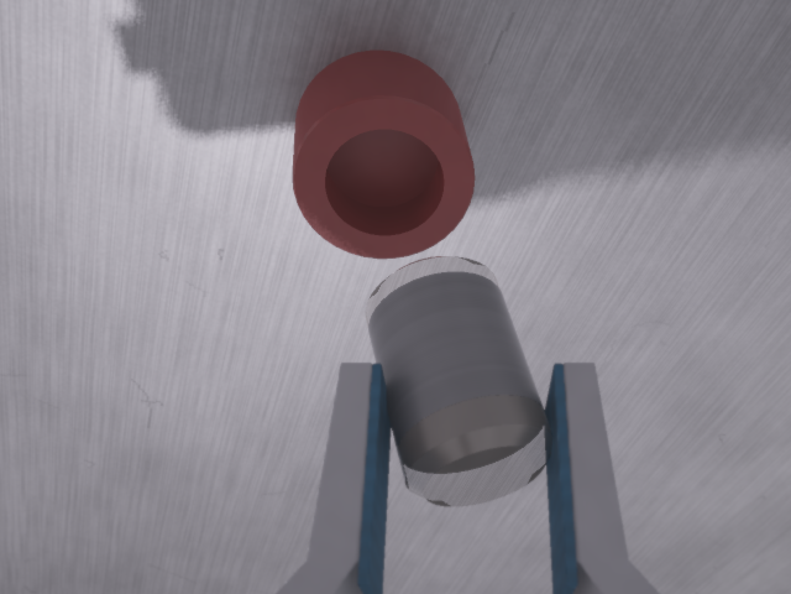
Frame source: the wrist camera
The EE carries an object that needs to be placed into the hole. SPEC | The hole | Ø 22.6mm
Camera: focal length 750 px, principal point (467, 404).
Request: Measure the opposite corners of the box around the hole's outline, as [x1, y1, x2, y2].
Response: [325, 129, 444, 235]

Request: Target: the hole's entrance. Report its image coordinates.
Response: (385, 185)

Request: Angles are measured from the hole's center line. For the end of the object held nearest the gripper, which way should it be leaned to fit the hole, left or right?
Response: left

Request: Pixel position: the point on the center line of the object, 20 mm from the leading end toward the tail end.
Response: (461, 400)

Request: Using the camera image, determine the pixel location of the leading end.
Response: (430, 294)

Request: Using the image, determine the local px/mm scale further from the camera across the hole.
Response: 4.7

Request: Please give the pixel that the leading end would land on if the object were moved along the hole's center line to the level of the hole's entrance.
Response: (412, 178)

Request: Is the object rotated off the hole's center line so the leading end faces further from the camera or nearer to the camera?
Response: nearer

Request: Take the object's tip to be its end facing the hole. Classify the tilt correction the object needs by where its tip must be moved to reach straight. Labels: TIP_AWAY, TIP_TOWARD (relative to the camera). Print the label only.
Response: TIP_AWAY

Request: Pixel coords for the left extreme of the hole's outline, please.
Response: (325, 191)

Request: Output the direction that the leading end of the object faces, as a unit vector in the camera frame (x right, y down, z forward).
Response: [-0.25, -0.84, 0.48]

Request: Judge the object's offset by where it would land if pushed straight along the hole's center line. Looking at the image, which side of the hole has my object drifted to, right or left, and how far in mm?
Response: Right, 5.4 mm

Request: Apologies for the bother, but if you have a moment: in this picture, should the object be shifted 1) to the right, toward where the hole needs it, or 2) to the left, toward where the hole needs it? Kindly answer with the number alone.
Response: 2

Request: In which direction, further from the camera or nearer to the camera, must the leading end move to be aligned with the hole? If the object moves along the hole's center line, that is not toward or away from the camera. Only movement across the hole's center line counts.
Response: further

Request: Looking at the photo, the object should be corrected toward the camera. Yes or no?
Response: No
